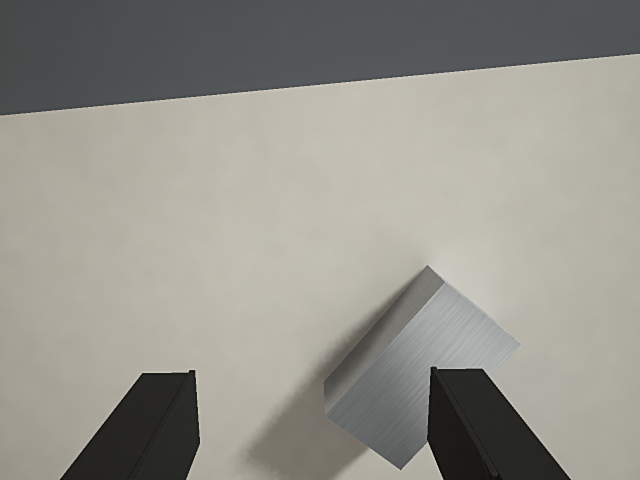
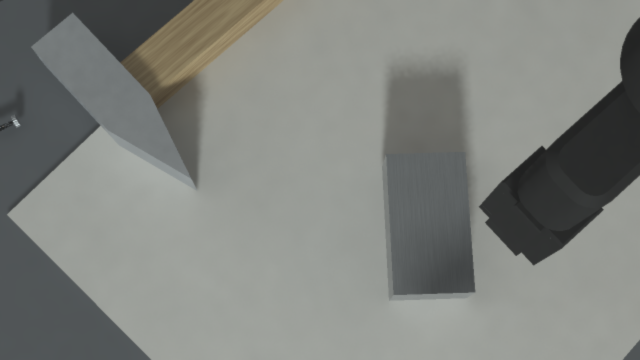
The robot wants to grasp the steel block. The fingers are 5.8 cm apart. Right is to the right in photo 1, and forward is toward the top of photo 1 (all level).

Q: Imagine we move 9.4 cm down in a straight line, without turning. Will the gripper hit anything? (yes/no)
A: yes
